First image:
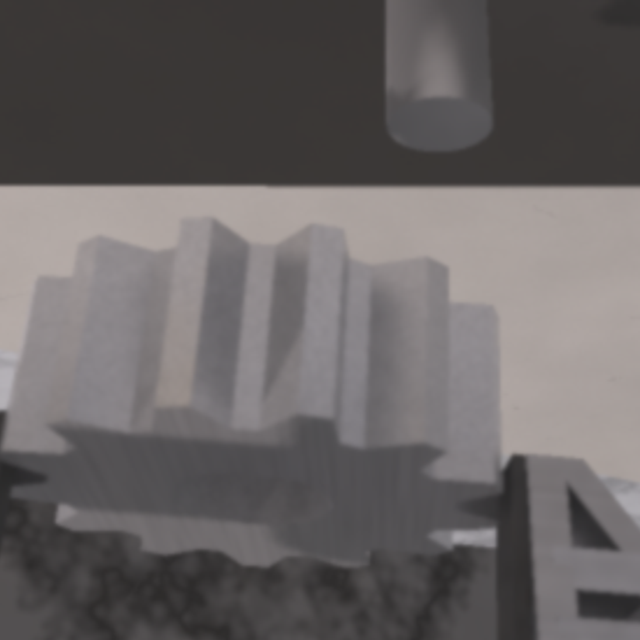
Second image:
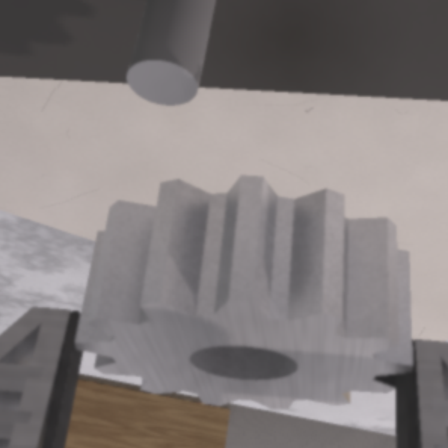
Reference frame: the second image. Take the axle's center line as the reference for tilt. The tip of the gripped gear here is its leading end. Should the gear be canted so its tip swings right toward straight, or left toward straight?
Right
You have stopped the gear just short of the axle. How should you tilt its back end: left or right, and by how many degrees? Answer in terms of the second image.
Left, 2°
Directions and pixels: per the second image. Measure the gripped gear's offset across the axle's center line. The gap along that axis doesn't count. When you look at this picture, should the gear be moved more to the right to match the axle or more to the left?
left
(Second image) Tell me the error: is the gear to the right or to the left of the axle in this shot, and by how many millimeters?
To the right, 16.4 millimeters
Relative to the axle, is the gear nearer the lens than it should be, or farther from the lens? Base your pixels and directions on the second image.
Farther
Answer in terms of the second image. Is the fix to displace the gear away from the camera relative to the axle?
No
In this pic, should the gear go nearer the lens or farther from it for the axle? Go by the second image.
Nearer
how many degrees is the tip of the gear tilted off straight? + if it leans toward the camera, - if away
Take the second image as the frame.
+2°
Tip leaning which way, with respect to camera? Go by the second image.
Toward the camera.
